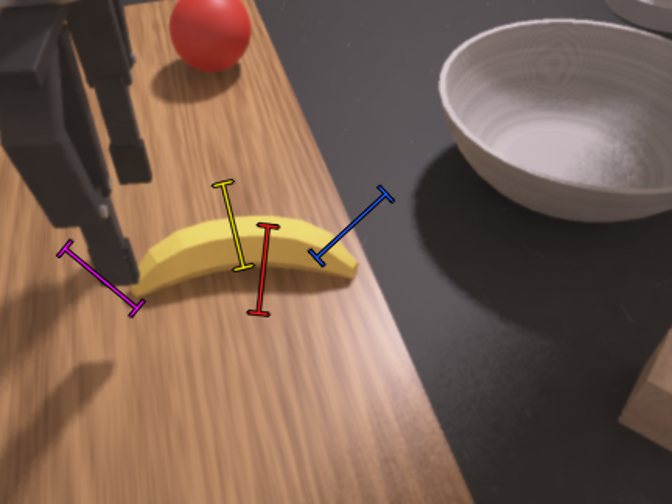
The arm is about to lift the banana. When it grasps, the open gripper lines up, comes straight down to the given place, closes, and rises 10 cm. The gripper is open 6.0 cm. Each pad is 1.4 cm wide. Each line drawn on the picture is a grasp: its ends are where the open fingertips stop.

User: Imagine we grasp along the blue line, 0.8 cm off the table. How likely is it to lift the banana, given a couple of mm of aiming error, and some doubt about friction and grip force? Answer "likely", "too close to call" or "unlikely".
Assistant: unlikely
